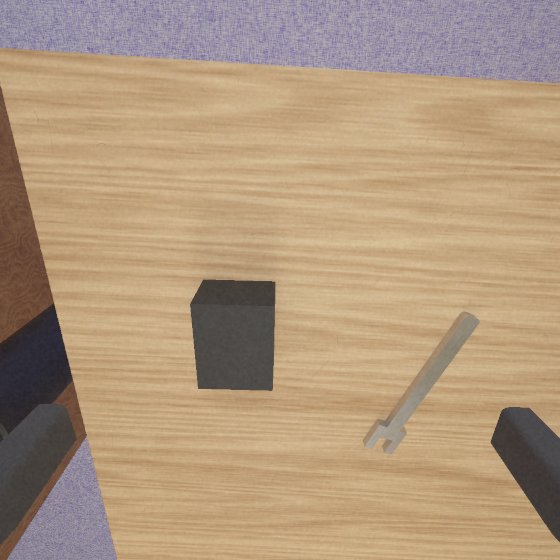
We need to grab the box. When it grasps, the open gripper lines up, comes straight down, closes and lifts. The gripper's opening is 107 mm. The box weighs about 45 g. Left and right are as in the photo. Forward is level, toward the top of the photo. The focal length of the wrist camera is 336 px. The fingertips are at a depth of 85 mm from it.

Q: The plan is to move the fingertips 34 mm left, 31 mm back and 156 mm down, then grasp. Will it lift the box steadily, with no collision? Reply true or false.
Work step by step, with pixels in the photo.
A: Open fingertips: [161, 281] and [310, 282]
Their height above the table: 26 mm
Way in: clear.
Between the pads: nothing. They close 3 mm to the side of it.
Answer: false
